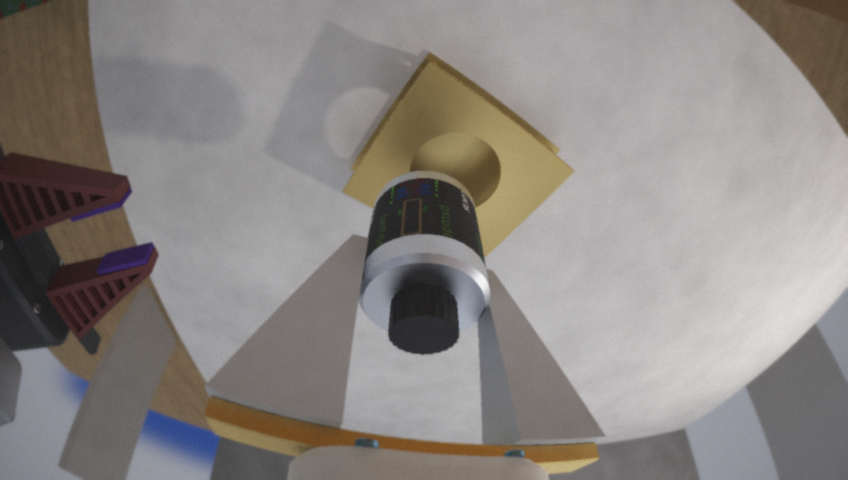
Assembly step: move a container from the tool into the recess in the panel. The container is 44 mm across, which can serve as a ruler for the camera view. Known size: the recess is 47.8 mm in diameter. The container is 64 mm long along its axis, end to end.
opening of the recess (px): [455, 175]
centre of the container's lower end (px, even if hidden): [424, 212]
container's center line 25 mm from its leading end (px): [424, 251]
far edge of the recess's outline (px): [457, 212]
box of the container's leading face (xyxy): [379, 172, 469, 246]
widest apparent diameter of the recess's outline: 92 px
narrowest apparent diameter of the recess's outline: 79 px
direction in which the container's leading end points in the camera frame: [0.00, -0.65, 0.76]
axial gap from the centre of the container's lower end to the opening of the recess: 33.6 mm
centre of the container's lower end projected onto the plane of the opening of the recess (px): [424, 173]
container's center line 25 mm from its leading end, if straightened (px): [424, 251]

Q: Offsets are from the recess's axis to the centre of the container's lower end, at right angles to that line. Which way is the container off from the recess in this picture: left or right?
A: left

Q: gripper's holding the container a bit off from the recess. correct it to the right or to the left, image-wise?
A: to the right

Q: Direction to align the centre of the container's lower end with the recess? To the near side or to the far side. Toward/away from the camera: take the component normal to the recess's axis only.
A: far side
